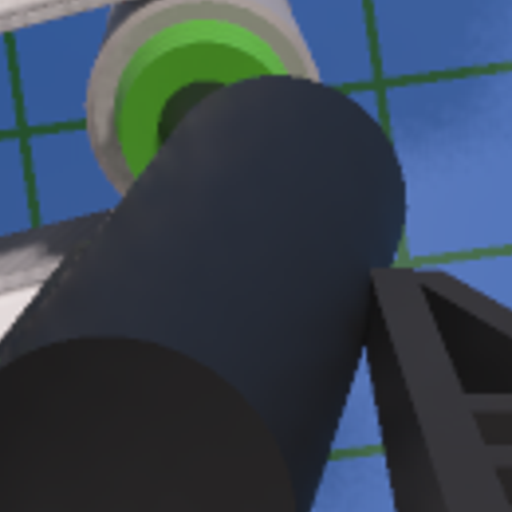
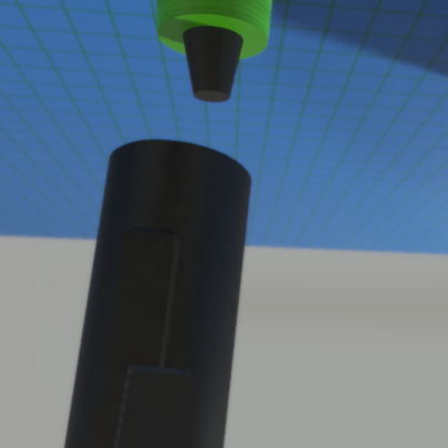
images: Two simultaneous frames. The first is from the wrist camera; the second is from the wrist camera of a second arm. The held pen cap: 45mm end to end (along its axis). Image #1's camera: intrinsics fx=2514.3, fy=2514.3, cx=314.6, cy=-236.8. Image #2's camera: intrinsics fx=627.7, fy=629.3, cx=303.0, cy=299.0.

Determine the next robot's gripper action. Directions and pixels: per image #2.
Tilt the held pen cap's back end 5° right and 11° farther from the camera, pivoting on its leading end. Shift the held pen cap 2.6 mm right and 3.8 mm closer to the camera. Then guide it straight on.
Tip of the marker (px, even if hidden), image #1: x=206, y=140
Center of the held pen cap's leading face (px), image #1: x=281, y=197
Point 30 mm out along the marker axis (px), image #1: x=211, y=233
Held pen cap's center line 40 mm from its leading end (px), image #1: x=137, y=469
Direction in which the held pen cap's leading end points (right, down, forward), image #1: [0.13, -0.10, 0.99]
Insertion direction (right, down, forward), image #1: [-0.05, 0.01, 1.00]
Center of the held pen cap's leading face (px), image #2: x=182, y=170
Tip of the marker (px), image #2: x=211, y=96
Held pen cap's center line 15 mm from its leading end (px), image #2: x=162, y=319
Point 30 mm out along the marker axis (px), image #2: x=202, y=417
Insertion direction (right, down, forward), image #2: [0.03, -1.00, 0.01]
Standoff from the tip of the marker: 6.3 mm
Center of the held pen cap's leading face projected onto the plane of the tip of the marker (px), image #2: x=183, y=106
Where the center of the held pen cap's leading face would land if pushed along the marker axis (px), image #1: x=277, y=179
